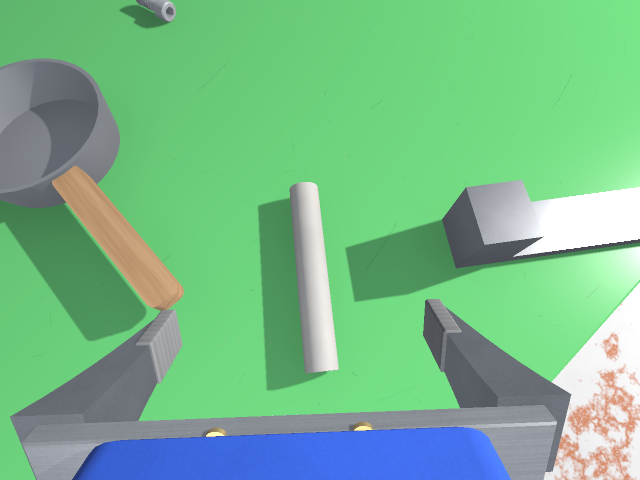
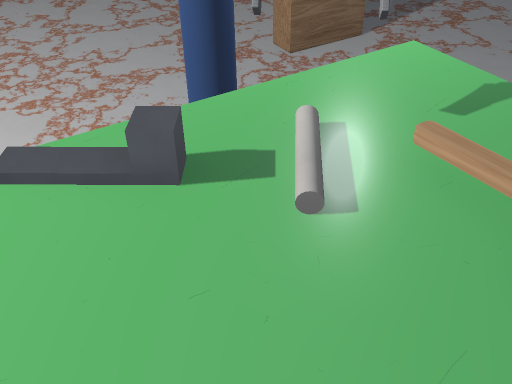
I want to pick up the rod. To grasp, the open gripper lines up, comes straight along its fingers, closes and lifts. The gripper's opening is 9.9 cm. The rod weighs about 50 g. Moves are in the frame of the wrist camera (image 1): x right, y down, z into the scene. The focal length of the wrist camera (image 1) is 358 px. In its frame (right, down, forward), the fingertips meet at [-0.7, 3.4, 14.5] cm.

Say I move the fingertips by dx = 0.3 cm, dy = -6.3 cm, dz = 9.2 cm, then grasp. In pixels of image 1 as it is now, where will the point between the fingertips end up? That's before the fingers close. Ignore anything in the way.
[314, 195]

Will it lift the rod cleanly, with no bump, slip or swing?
No.
